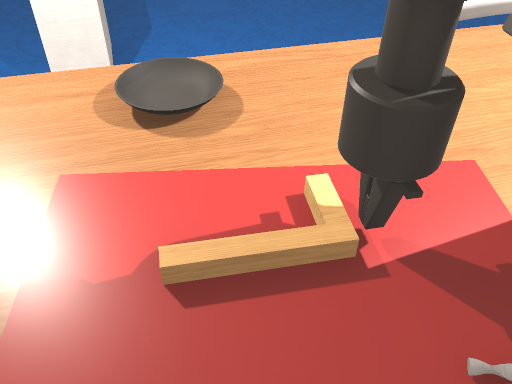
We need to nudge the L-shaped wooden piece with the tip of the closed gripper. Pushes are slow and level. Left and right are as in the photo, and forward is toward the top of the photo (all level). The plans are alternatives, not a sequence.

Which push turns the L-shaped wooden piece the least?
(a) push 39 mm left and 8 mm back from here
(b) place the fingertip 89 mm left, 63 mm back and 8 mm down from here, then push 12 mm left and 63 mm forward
(a)

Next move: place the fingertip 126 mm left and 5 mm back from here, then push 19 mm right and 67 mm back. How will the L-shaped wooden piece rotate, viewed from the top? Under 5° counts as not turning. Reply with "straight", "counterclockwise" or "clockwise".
counterclockwise

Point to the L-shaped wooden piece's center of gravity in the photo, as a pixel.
[279, 237]
